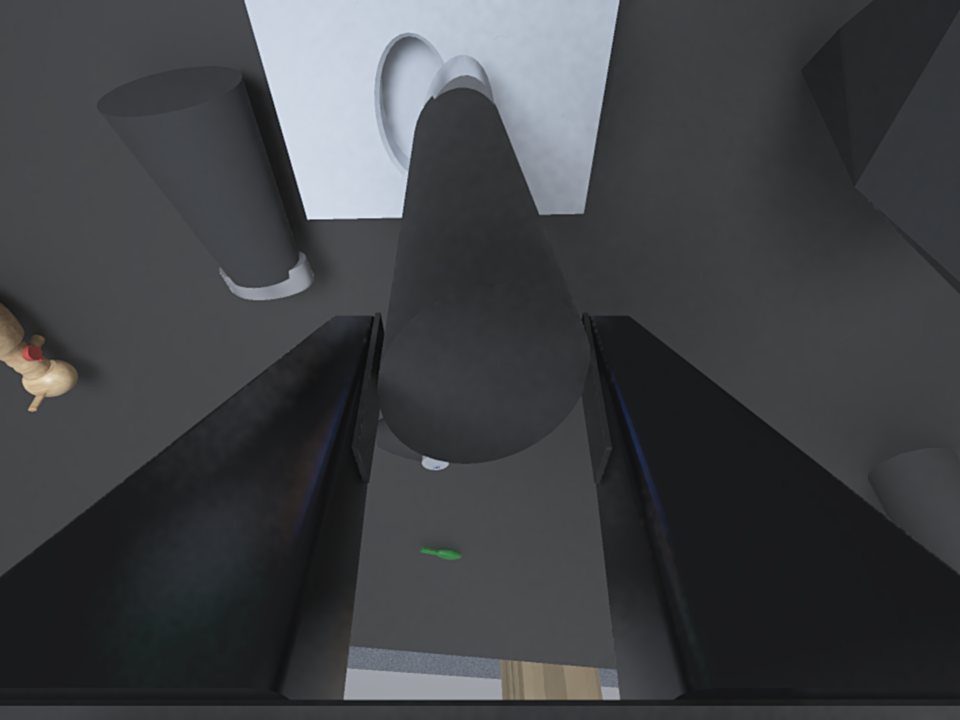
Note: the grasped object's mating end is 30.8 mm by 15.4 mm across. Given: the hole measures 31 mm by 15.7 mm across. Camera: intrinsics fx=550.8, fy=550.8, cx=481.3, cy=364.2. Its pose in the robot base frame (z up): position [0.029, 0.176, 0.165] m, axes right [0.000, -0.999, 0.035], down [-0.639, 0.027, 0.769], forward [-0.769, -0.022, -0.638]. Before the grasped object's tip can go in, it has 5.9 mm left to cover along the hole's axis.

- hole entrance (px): (416, 115)
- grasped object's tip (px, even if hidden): (456, 128)
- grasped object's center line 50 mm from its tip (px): (472, 291)
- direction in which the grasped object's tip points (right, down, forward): [-0.08, -0.77, 0.63]
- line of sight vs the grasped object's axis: 27.8 degrees
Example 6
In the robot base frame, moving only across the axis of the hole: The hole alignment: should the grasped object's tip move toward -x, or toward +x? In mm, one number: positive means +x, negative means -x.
0.0
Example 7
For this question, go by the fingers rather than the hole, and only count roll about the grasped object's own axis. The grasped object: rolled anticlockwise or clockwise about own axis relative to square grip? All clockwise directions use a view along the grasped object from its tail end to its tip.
clockwise
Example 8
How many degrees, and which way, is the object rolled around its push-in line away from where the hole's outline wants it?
8.2° clockwise.
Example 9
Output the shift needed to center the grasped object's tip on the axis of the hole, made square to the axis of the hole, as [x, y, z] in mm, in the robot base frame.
[0.0, 8.7, 0.0]
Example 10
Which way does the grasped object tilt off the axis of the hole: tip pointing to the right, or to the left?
left
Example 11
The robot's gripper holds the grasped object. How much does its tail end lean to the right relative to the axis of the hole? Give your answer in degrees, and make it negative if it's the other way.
2.7
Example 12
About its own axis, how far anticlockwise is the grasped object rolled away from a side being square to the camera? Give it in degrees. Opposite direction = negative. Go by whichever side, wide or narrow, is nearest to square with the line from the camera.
-11.8
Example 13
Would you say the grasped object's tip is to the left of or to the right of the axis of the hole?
right
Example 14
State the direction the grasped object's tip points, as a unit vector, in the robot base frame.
[0.01, 0.05, -1.00]
